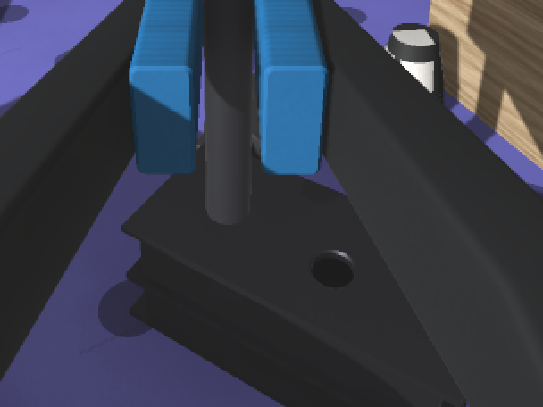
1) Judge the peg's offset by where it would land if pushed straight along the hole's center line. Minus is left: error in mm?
-23 mm

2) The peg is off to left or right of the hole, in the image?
Left
